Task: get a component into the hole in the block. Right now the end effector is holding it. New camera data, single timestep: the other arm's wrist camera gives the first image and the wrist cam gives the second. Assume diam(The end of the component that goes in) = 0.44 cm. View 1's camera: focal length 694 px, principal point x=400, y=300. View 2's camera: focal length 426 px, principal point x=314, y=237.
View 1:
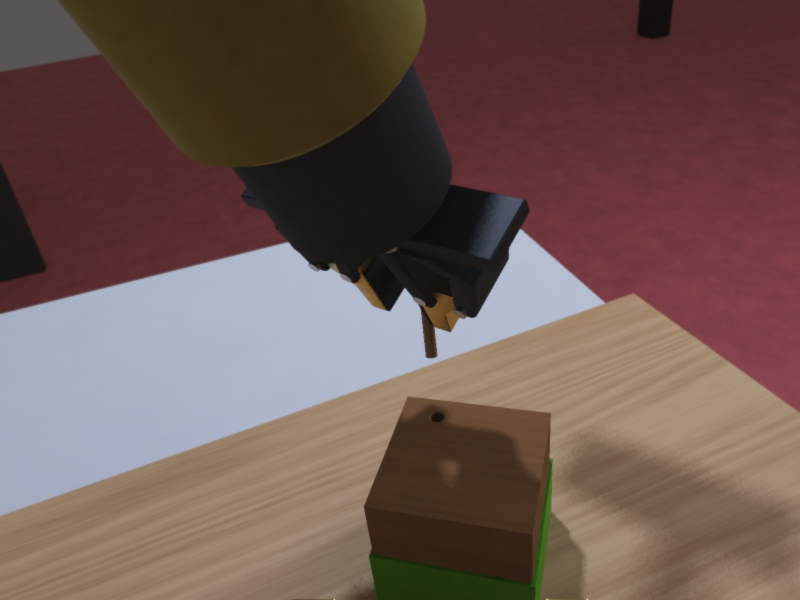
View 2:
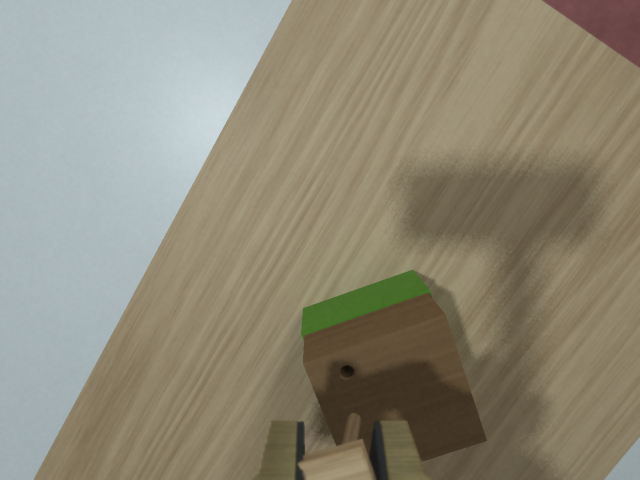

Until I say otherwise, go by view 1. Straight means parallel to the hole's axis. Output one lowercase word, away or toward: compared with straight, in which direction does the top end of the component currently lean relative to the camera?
away
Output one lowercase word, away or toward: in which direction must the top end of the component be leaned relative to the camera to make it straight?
toward
